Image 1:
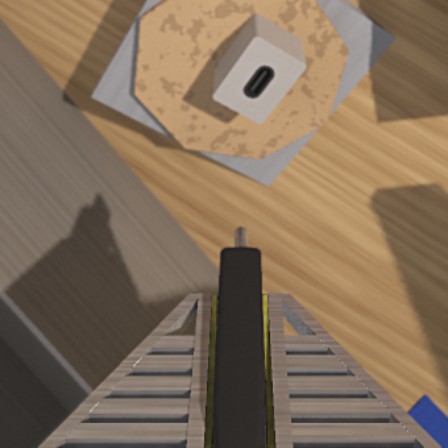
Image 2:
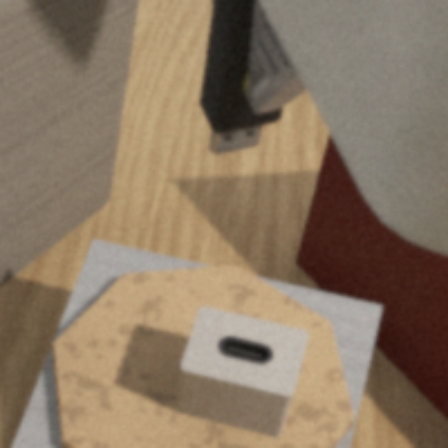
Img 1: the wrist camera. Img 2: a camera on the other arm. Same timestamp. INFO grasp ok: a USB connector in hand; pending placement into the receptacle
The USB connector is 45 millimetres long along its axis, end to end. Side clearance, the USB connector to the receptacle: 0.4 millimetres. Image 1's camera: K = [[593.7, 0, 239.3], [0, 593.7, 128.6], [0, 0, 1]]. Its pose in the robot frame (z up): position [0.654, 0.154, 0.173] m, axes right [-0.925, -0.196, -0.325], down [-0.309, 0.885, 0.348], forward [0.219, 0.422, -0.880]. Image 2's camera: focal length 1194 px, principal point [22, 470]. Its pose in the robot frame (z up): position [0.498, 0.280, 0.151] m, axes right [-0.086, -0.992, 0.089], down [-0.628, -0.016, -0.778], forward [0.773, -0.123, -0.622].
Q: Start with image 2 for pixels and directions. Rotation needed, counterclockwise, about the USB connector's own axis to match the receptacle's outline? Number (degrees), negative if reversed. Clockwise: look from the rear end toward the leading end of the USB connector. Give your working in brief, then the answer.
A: Across its leading end, its midline runs from [209, 151] to [258, 141]
Matched to the receptacle, that would run from [208, 140] to [259, 151]
So it's rolled about 33° counterclockwise
Final answer: -33

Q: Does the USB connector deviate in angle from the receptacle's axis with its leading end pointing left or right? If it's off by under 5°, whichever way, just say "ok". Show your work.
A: Leading end at [233, 146]
10 mm back along its center line: [242, 97]
If it were straight, that would be at [241, 97]
The difference has a component of 0.6 px right
At about 6.68 px/mm, that's 0.6 / 6.68 = 0.1 mm
Its rear end leans asin(0.1 / 10) = 1° that way, so its leading end points left
Final answer: ok

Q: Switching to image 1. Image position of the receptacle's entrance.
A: [258, 82]

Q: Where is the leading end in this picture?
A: [241, 241]

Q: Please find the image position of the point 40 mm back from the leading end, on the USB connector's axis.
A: [238, 438]

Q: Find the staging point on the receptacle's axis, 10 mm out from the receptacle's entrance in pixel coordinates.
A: [259, 102]

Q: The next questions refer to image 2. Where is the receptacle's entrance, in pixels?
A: [245, 350]

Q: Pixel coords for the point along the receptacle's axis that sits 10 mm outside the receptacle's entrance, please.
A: [252, 318]

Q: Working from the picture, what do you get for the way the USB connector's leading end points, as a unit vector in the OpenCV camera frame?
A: [0.02, 0.51, 0.86]

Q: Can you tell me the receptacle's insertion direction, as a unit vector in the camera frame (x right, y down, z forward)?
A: [0.03, 0.50, 0.87]

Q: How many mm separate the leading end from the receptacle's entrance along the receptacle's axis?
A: 51.4 mm

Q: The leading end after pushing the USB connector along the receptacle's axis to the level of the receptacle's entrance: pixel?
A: [202, 339]

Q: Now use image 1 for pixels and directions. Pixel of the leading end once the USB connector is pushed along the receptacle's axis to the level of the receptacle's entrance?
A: [241, 105]
